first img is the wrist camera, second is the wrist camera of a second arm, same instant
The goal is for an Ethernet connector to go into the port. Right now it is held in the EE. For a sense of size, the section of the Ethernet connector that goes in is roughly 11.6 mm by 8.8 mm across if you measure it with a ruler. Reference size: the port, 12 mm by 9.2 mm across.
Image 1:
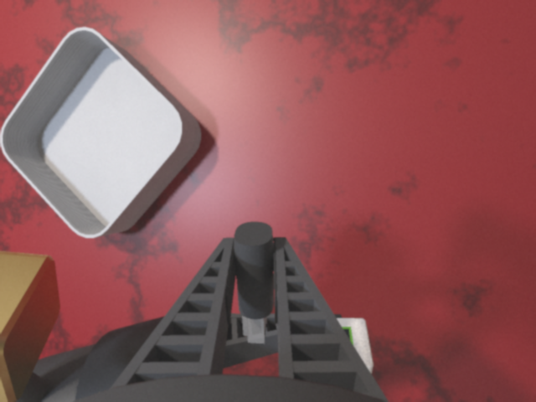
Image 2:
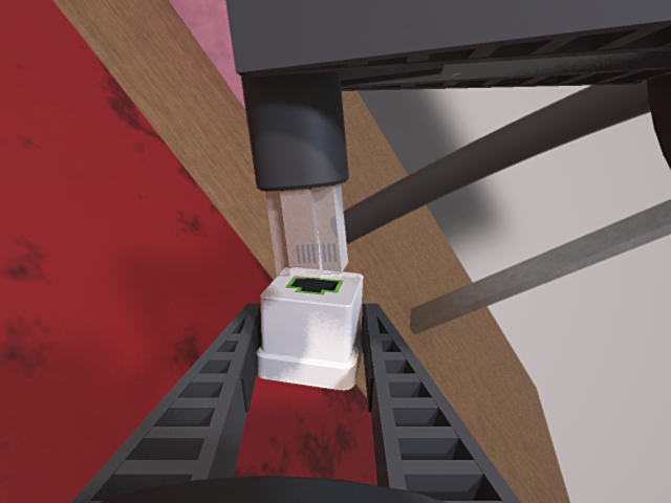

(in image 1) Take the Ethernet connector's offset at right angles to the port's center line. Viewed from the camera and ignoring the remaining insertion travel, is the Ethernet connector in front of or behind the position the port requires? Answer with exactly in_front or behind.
in_front
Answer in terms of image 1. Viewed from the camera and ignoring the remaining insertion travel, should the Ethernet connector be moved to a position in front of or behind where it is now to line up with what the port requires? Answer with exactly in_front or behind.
behind
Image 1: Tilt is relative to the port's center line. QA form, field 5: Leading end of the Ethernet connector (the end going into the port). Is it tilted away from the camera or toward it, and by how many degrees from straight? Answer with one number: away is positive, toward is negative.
-8°
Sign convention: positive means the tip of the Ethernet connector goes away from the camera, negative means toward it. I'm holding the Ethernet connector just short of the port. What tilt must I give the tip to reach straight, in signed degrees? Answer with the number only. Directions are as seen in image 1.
8
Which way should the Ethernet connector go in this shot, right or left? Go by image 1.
It should go right.
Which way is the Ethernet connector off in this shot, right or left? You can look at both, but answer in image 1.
It's off to the left.
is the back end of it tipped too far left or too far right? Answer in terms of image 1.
right
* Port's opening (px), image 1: [342, 340]
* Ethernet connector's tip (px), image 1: [257, 331]
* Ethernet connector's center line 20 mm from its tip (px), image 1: [256, 295]
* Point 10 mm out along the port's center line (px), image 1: [343, 327]
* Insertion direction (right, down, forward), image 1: [0.09, 0.80, 0.60]
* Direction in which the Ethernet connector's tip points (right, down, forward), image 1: [0.02, 0.88, 0.48]
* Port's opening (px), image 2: [315, 284]
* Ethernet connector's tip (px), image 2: [313, 270]
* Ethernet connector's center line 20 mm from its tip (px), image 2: [300, 155]
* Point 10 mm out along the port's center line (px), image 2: [315, 249]
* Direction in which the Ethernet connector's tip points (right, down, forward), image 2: [0.10, 0.97, 0.24]
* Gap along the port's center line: 18 mm
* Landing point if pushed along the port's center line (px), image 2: [311, 356]
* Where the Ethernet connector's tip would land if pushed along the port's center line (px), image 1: [261, 355]
